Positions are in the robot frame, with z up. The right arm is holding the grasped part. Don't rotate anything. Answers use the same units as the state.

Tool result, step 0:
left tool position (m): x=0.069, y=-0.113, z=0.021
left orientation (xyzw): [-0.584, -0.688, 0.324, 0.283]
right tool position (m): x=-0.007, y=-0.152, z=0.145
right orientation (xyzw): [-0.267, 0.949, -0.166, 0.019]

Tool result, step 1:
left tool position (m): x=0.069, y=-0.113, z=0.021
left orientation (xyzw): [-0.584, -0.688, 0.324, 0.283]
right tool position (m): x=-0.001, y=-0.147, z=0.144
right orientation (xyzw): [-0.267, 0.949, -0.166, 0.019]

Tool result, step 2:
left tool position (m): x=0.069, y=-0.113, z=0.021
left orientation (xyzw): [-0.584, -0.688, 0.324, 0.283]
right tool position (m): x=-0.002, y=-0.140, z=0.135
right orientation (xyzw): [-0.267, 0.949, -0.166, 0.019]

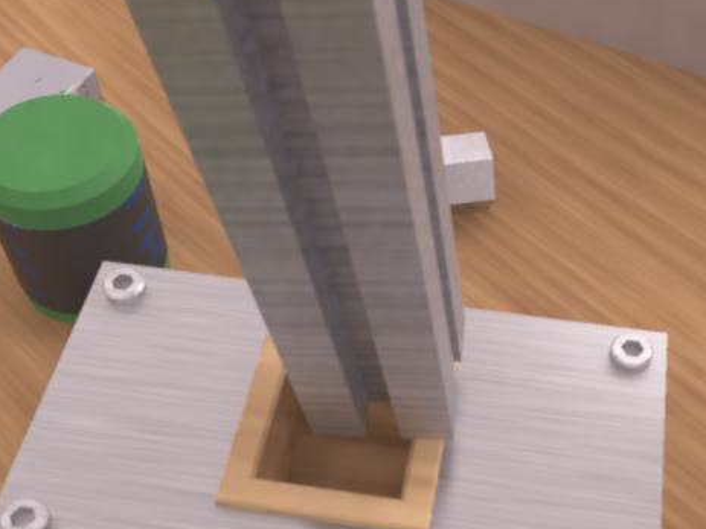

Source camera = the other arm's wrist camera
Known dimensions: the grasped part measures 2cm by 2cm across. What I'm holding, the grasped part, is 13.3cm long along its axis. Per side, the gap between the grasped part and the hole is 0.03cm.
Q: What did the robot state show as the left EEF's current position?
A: x=0.069, y=-0.113, z=0.021
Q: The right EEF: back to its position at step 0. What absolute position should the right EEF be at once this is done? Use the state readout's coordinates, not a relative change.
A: x=-0.007, y=-0.152, z=0.145
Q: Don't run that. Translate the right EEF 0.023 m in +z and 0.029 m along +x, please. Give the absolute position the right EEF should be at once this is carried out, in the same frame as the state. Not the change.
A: x=0.027, y=-0.140, z=0.158
